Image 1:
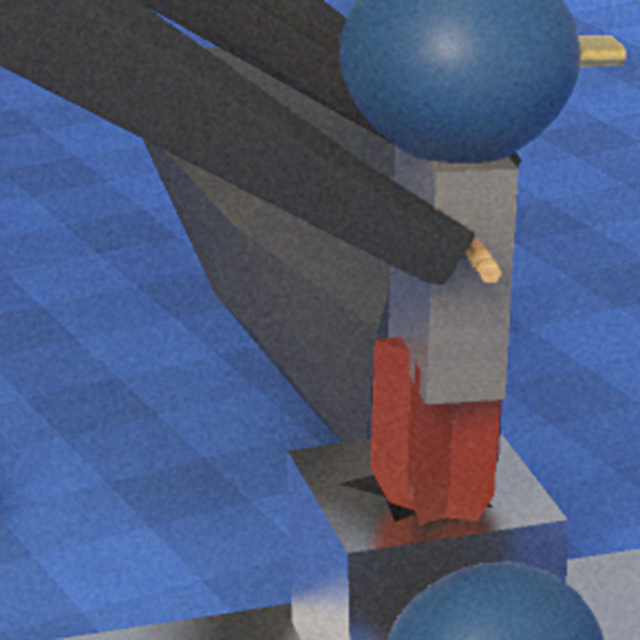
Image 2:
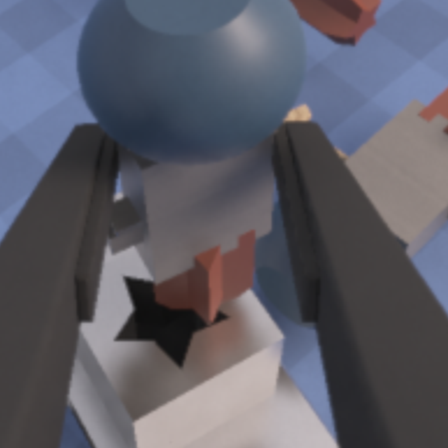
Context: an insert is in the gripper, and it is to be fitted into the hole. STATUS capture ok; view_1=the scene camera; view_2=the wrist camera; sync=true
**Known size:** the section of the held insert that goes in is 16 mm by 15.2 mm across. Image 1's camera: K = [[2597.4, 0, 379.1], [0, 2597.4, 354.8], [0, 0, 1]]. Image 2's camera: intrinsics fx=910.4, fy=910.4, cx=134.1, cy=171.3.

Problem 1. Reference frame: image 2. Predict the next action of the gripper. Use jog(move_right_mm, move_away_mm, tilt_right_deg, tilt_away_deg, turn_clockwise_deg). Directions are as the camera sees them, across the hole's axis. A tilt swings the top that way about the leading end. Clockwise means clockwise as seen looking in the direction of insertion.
jog(-5.9, -3.2, 2, -2, -4)
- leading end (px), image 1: (438, 505)
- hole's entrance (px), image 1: (423, 484)
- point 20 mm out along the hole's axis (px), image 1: (422, 335)
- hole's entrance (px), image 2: (167, 312)
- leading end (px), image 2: (202, 293)
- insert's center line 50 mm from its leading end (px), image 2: (192, 94)
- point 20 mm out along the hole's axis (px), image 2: (164, 252)
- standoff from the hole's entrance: 0.5 mm
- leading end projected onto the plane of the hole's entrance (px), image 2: (202, 294)
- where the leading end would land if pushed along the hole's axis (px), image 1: (438, 508)
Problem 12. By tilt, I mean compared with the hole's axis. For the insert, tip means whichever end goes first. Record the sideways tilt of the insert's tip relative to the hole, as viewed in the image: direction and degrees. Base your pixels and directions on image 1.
Left, 3°
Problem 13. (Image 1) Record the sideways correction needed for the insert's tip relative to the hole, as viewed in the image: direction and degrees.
Right, 3°
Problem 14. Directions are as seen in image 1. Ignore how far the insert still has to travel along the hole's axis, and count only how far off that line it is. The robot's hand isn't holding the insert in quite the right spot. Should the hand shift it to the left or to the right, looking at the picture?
It should shift it to the left.
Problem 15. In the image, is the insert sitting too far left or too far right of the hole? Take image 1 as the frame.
Right
